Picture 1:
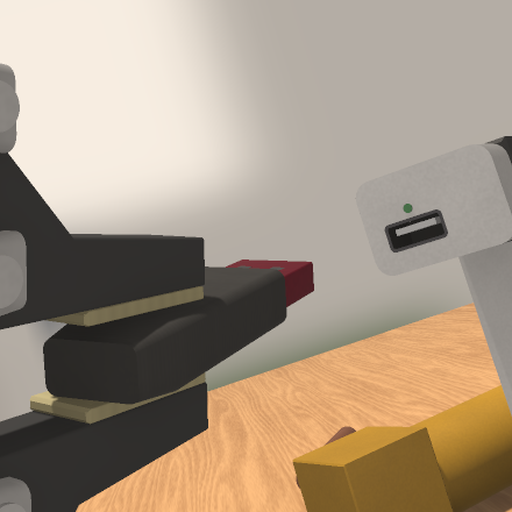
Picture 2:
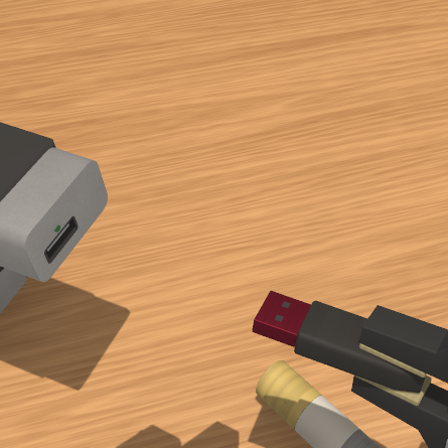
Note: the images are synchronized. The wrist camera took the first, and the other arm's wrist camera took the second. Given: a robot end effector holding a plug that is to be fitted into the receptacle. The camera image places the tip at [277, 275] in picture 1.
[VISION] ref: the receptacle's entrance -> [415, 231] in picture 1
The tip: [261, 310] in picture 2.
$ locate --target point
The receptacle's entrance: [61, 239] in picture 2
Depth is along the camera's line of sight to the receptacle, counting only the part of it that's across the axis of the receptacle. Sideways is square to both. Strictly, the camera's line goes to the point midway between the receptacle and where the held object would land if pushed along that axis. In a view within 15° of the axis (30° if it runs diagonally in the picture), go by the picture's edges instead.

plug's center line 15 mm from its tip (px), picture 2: [314, 329]
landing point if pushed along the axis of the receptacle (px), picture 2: [63, 239]

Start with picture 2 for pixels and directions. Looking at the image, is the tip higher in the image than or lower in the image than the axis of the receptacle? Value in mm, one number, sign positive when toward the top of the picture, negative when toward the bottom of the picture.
0

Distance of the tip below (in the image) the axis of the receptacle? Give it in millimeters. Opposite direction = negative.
0
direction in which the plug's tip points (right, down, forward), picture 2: [-0.95, -0.28, 0.16]

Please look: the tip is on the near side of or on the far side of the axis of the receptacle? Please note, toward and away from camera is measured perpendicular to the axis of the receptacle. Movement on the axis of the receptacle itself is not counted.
far side

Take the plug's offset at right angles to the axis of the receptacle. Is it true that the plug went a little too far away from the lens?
Yes
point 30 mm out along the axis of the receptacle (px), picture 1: [359, 247]

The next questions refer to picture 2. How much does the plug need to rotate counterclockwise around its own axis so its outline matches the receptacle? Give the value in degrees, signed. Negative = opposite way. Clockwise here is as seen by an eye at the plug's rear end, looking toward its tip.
18

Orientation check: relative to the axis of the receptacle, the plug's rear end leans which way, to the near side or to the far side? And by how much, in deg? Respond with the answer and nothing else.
far side, 6°

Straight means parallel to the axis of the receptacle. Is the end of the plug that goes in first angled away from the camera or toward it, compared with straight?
toward
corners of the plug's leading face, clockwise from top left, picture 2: [270, 289], [268, 302], [251, 332], [253, 319]
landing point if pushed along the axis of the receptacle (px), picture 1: [418, 233]
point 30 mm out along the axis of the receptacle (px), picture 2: [153, 272]
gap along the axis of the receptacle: 62 mm
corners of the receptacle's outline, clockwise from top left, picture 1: [387, 228], [437, 212], [445, 233], [394, 249]

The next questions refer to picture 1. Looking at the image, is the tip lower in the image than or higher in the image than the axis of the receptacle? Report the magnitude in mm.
lower, 1 mm

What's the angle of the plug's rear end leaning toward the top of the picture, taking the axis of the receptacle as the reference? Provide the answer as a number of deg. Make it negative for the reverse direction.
-5
